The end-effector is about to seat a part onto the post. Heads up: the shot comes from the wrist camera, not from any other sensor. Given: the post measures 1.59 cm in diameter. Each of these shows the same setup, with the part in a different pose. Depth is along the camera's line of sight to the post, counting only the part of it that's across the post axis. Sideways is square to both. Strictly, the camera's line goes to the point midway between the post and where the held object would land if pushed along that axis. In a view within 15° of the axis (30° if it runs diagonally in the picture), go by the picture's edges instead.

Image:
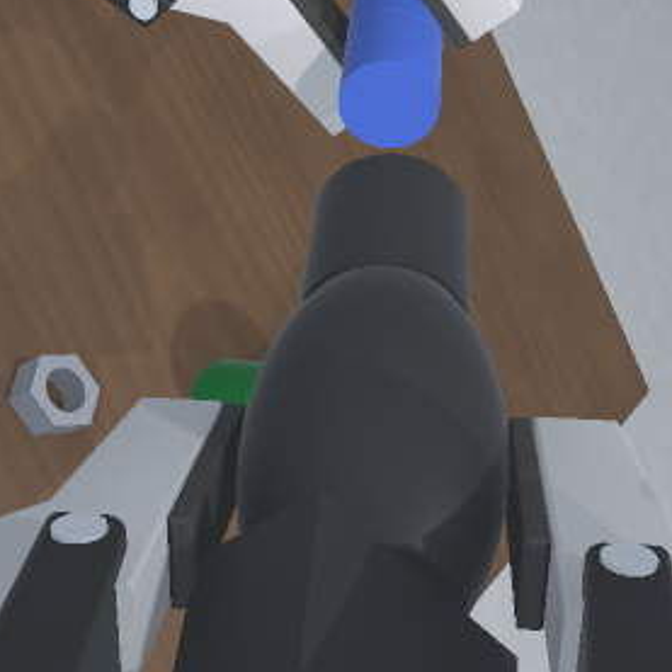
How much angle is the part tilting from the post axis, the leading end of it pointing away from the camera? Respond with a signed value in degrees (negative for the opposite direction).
6.1
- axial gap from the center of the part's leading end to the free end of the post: 28 mm

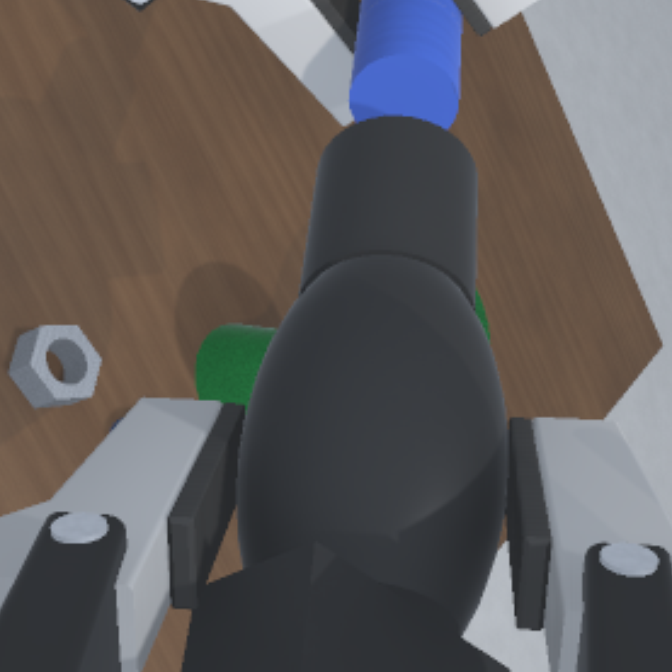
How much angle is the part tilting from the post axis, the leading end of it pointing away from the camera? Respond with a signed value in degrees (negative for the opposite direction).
0.0
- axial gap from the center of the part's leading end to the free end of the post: 17 mm

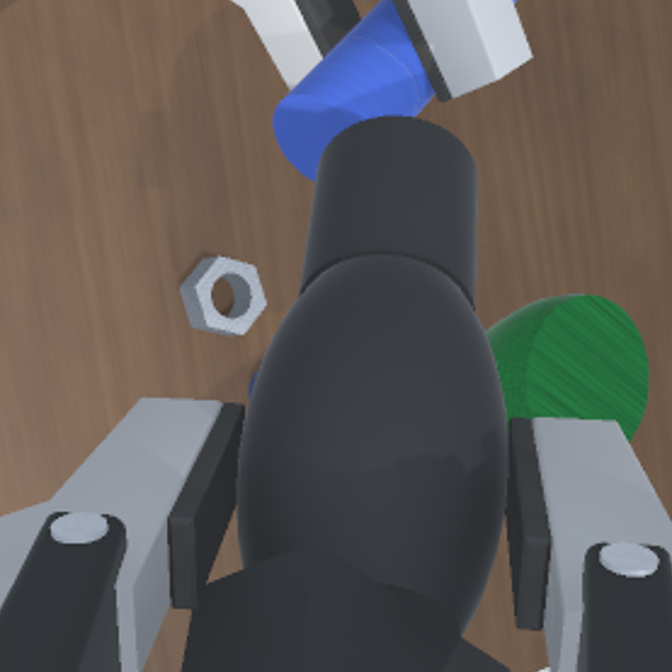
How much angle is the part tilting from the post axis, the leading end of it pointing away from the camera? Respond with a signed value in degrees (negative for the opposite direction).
15.3
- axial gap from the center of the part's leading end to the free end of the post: 5 mm

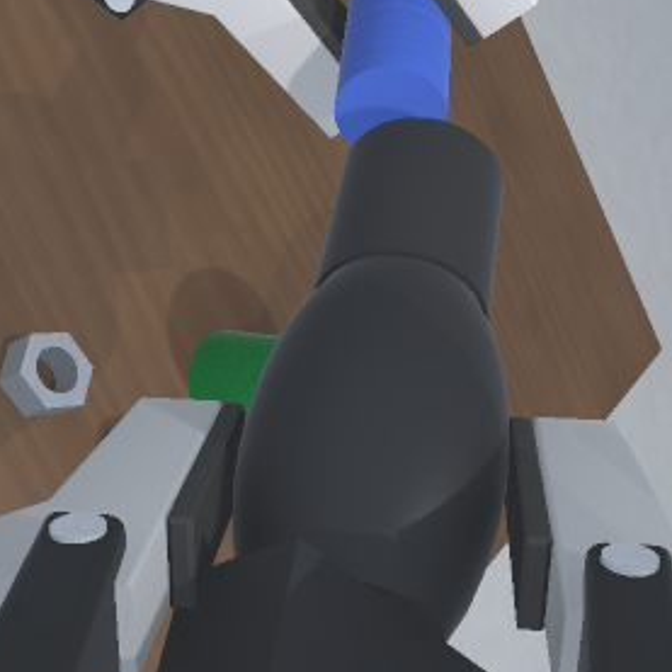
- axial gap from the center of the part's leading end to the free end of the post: 12 mm

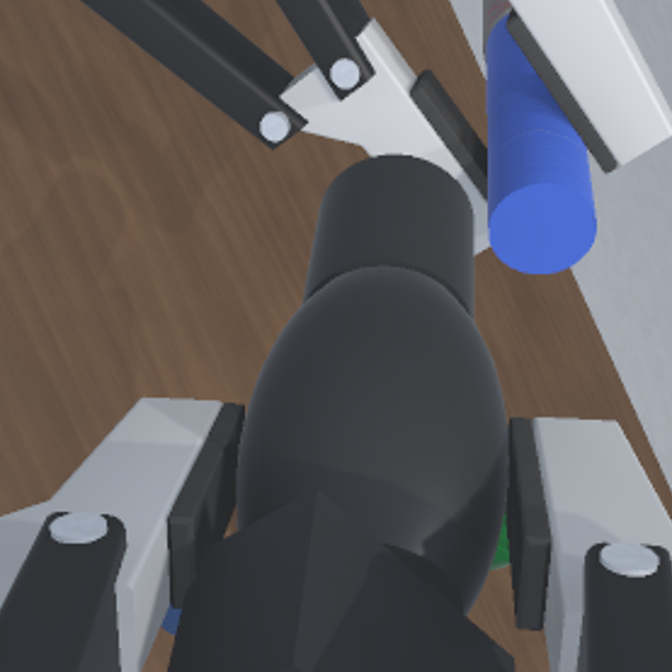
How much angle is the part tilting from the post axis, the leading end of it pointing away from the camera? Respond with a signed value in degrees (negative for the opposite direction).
0.0
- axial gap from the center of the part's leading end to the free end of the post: 8 mm

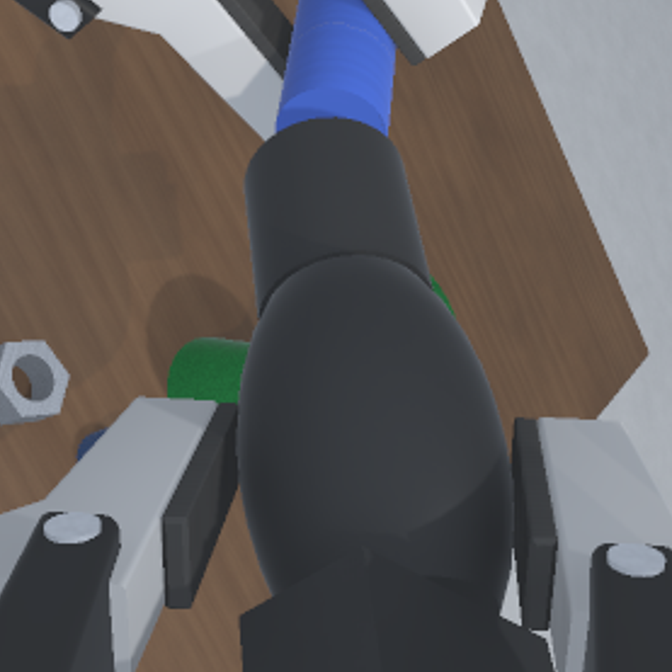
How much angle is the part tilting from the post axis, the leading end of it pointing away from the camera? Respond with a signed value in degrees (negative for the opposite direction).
1.8
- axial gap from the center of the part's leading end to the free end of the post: 10 mm

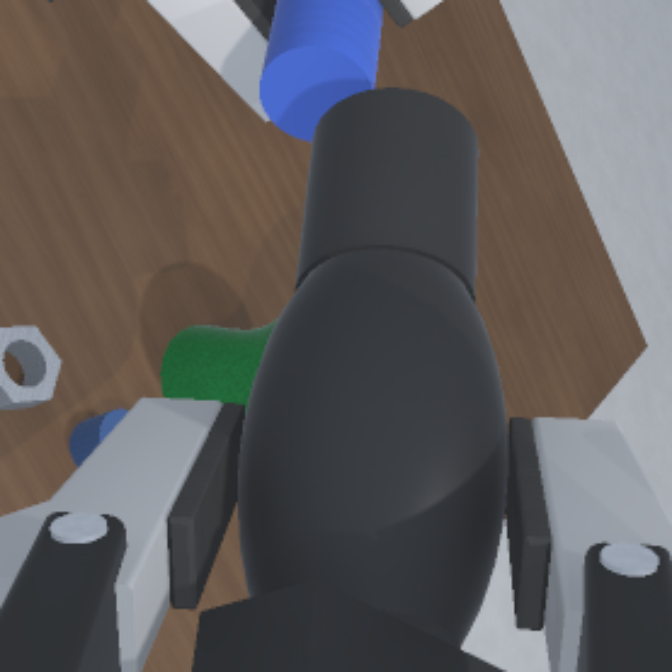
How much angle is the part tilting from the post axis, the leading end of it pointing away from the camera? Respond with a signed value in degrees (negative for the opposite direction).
-7.3
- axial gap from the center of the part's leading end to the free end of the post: 11 mm

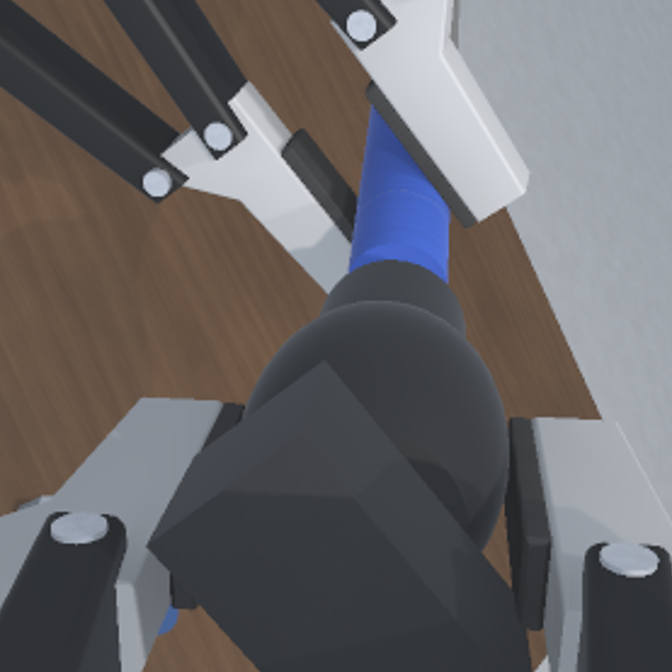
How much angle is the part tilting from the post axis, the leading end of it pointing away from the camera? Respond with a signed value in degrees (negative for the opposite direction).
22.9
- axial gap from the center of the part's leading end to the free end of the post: 14 mm
